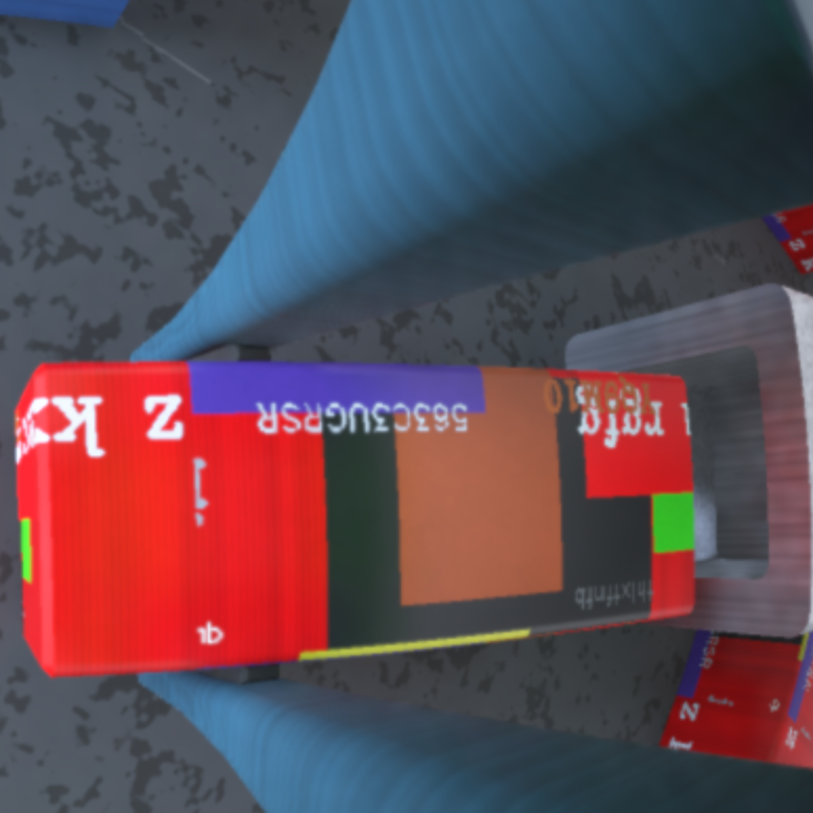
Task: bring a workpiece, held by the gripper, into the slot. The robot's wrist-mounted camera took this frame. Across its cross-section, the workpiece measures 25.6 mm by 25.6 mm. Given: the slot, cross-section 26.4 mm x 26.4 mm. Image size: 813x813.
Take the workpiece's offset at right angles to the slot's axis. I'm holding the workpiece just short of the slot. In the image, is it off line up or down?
down
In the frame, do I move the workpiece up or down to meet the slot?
up
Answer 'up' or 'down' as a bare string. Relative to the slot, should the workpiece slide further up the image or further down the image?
up
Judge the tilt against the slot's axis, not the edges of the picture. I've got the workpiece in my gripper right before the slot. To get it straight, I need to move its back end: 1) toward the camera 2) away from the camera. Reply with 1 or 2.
1
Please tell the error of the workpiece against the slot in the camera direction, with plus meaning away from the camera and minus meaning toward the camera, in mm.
+3.3 mm
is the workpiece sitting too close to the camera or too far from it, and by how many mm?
too far from the camera, 3.3 mm
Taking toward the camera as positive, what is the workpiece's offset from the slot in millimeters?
-3.3 mm
